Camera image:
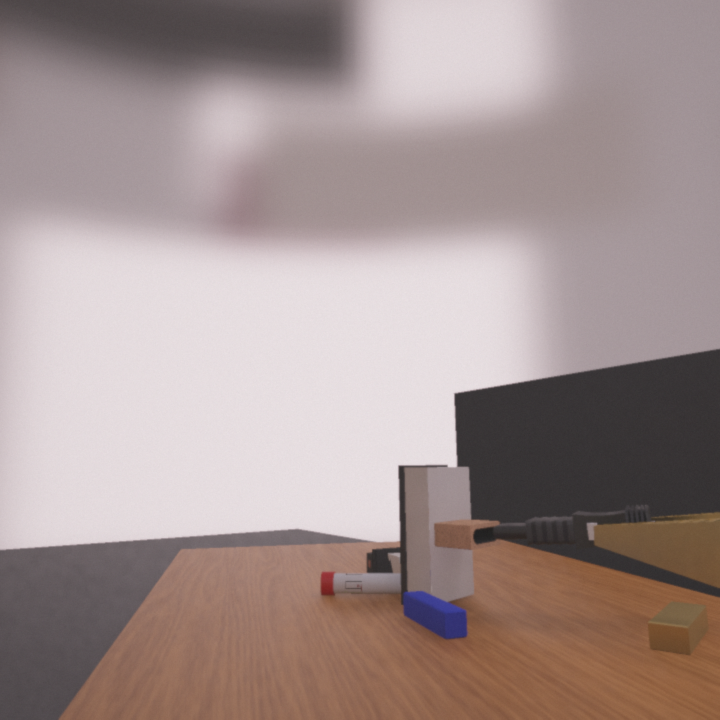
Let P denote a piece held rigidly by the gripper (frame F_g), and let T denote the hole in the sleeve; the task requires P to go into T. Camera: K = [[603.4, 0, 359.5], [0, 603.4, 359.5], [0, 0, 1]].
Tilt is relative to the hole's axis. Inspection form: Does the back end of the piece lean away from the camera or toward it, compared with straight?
The back end leans 17° away from the camera.
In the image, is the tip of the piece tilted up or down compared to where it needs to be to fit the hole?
down
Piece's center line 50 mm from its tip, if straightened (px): (571, 536)
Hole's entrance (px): (485, 535)
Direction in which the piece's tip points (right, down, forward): [-0.90, 0.14, 0.42]
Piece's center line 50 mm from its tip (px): (577, 529)
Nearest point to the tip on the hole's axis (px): (499, 536)
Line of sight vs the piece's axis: 76 degrees
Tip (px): (498, 531)
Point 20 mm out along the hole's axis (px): (512, 537)
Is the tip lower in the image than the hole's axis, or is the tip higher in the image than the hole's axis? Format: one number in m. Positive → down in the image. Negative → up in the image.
-0.0031
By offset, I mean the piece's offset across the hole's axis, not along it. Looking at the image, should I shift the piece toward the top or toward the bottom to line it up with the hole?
Shift it toward the bottom of the image.
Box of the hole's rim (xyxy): [473, 526, 497, 543]
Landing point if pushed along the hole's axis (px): (485, 530)
